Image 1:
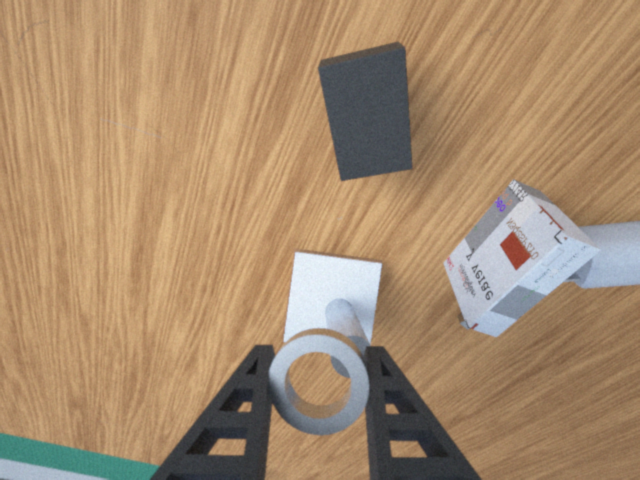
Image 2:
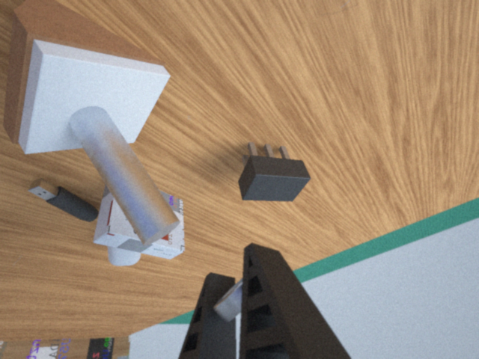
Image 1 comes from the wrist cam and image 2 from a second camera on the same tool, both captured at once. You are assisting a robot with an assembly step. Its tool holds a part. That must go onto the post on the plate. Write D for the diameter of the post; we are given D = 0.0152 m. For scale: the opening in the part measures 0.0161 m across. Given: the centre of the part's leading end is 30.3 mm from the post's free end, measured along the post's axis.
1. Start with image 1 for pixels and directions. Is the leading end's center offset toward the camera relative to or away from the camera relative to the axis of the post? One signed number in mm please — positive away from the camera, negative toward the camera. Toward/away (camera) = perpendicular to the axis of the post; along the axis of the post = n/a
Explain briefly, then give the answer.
Image 1: leading end at (320, 374), post at (352, 356)
Image 2: leading end at (240, 281), post at (162, 233)
Let g be the gap along the axis, d the offset away from image 1's camera, and s the offset to the right in image 1
s ≈ -10.2 mm
In image 1 it looks 1.8 mm out along the axis: 0.4 g + 0.91 d + 0.1 s = 1.8
In image 2 it looks 28.6 mm out along the axis: 0.98 g - 0.05 d + 0.17 s = 28.6
Solving: g = 30.4 mm, d = -10.3 mm
Final answer: -10.3
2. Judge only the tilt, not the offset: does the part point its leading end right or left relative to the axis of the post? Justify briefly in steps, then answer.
Leading end at (320, 374)
10 mm back along its center line: (315, 394)
If it were straight, that would be at (321, 394)
The difference has a component of 5.2 px left
At about 4.47 px/mm, that's 5.2 / 4.47 = 1.2 mm
Its back end leans asin(1.2 / 10) = 7° that way, so its leading end points right
Final answer: Right
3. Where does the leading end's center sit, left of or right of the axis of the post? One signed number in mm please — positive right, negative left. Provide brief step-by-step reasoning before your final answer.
Leading end at (320, 374), post at (352, 356)
Gap along the axis ≈ 30.3 mm
Pushed straight on, it lands at (318, 334)
Its miss has a component of 29.1 px left
Scale that way ≈ 2.85 px/mm
Offset = 29.1 / 2.85 = 10.2 mm
Final answer: -10.2
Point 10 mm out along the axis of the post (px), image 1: (355, 369)
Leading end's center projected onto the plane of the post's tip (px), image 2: (191, 210)
